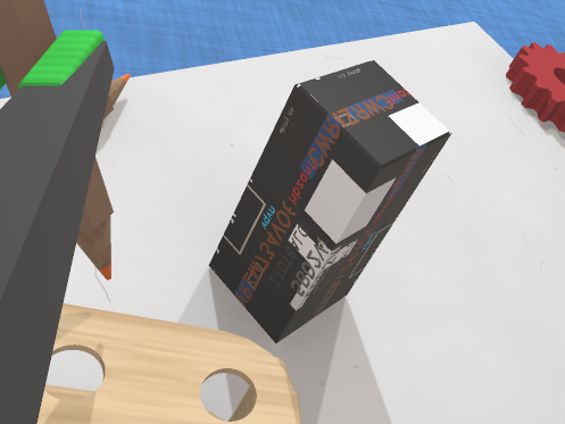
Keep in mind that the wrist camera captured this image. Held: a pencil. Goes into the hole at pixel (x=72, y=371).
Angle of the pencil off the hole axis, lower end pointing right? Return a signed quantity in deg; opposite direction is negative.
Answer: 27
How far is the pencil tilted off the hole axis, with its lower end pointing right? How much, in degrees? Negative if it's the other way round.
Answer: 27
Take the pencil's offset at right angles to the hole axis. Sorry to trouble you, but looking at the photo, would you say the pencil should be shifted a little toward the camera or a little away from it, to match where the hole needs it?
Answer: toward
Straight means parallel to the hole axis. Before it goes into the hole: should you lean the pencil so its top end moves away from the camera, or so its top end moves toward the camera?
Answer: toward
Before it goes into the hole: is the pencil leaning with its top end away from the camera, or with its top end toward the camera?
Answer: away
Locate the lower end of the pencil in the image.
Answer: (108, 278)
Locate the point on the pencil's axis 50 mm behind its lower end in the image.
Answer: (25, 45)
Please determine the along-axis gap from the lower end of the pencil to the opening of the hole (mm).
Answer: 6.2 mm
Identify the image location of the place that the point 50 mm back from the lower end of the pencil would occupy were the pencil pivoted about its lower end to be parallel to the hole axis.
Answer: (182, 78)
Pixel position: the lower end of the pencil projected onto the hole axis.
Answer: (80, 351)
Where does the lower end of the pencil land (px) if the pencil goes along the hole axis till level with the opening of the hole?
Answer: (101, 298)
